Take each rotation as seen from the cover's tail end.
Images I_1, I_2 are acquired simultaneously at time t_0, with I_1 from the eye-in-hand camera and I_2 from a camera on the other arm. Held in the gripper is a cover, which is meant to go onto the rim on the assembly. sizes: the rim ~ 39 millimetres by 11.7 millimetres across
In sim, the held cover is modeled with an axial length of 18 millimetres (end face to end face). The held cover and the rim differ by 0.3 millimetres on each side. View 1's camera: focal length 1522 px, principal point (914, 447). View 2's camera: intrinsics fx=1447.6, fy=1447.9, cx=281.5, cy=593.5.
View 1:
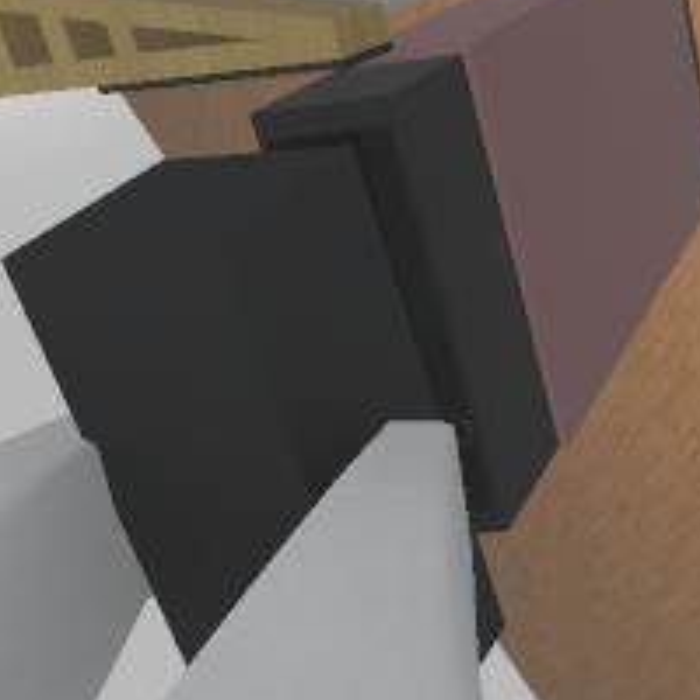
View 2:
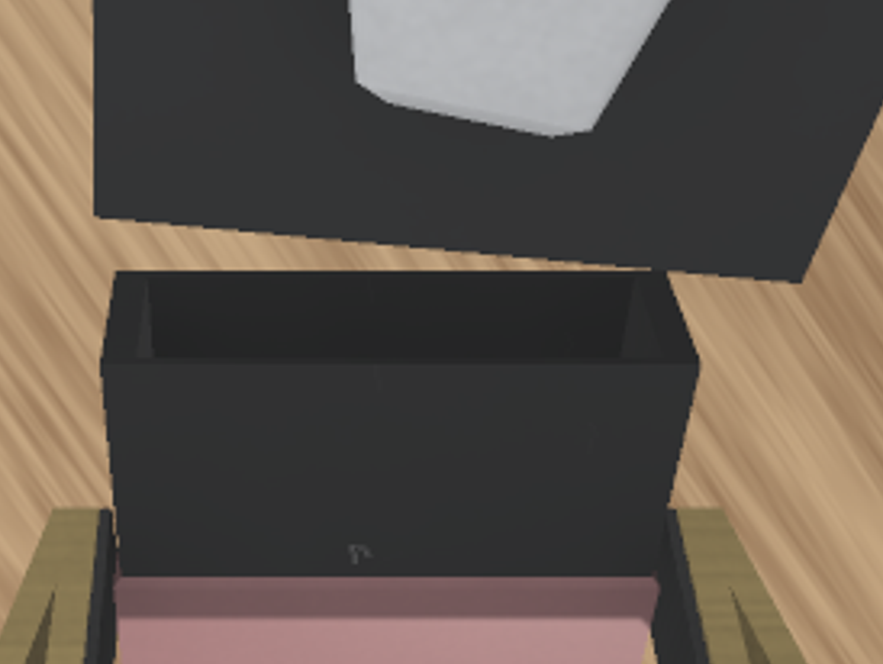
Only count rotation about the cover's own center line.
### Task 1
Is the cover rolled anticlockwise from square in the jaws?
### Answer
yes
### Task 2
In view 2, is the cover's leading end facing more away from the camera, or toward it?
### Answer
away
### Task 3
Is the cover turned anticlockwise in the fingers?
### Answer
yes
